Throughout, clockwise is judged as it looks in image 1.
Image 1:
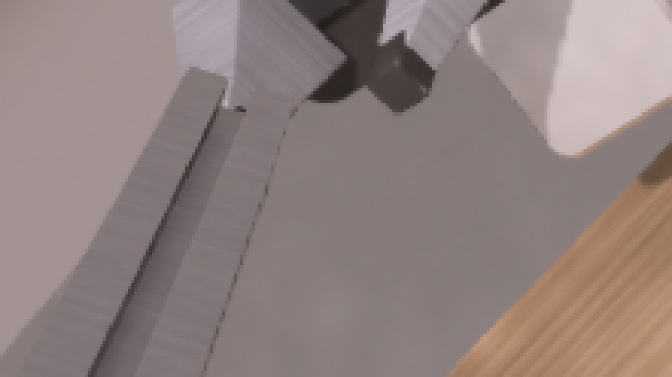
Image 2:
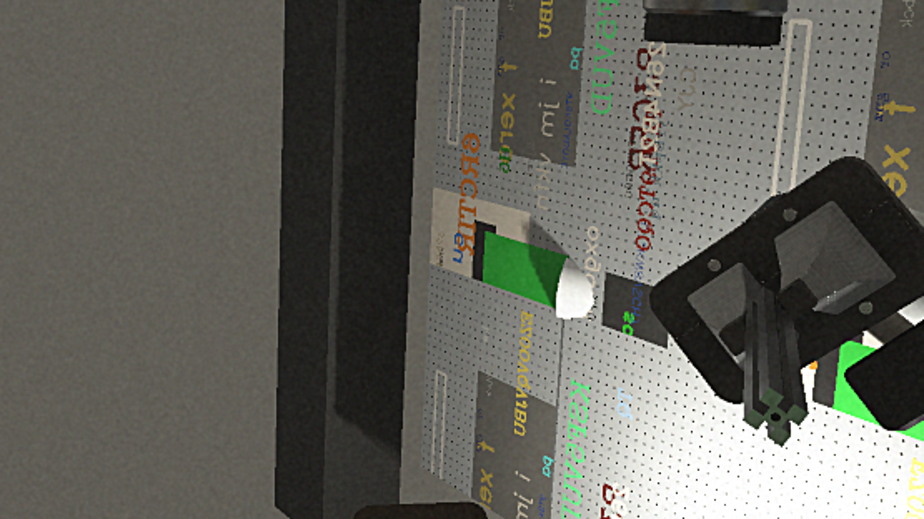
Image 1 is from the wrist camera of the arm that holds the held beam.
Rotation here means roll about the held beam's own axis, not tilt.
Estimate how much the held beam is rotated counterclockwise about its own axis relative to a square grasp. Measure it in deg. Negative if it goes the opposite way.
-19
